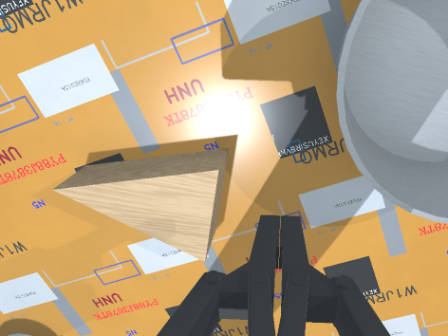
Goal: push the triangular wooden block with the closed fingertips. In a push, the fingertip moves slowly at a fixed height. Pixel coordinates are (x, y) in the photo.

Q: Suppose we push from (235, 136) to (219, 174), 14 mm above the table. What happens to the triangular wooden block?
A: It slides, and turns clockwise by about 15° (seen from above).
